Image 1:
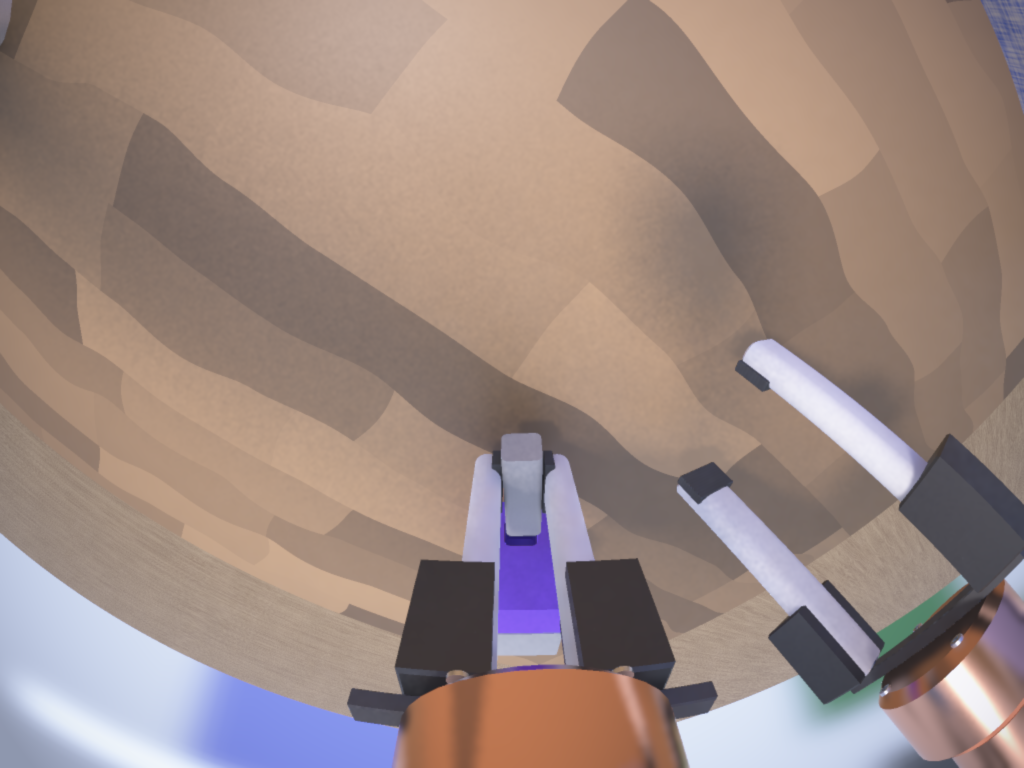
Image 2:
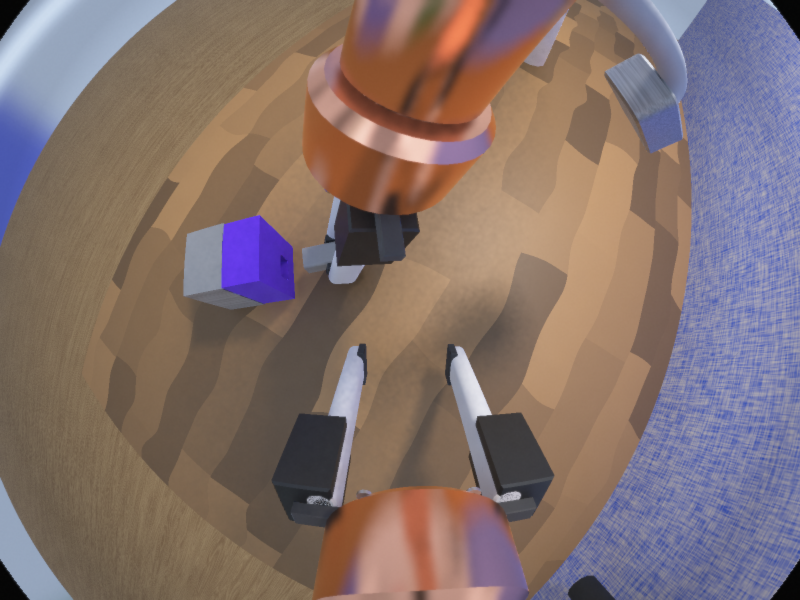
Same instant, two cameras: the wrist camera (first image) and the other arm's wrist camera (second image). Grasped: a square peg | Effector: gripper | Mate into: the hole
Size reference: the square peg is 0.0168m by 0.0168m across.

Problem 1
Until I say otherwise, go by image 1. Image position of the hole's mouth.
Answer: (520, 532)
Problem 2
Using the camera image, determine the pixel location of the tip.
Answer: (523, 522)
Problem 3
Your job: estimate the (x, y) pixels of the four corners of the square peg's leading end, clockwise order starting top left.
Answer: (506, 509), (539, 508), (541, 535), (506, 536)
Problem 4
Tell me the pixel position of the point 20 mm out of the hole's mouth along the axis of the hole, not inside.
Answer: (522, 509)
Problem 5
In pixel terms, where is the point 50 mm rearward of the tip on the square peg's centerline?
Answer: (521, 448)
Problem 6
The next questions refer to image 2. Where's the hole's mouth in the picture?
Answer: (284, 267)
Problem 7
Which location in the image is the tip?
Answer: (305, 261)
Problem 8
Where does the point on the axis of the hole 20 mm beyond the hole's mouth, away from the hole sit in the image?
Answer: (307, 263)
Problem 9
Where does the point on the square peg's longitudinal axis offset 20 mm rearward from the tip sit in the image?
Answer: (330, 255)
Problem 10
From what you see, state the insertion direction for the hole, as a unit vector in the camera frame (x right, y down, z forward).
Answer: [-0.99, 0.14, -0.01]
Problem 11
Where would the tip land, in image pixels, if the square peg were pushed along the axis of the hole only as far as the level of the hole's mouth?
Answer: (280, 265)
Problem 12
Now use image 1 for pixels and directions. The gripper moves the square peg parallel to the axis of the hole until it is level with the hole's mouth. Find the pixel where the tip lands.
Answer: (522, 545)
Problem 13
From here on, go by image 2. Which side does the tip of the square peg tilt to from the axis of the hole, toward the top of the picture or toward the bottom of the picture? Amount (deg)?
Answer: Down, 2°
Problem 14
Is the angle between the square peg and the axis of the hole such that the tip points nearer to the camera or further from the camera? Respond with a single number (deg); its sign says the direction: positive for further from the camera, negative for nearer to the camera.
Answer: -2
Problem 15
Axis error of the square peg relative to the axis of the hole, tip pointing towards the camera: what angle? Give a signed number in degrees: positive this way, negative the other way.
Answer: 2
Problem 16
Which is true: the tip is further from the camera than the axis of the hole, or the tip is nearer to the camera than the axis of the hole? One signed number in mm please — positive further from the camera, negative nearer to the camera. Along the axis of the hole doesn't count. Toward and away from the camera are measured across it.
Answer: -8.4
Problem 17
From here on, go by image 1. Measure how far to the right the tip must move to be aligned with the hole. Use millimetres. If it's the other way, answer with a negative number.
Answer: -1.0
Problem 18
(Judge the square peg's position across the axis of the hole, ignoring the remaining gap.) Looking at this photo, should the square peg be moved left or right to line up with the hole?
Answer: It should be moved left.
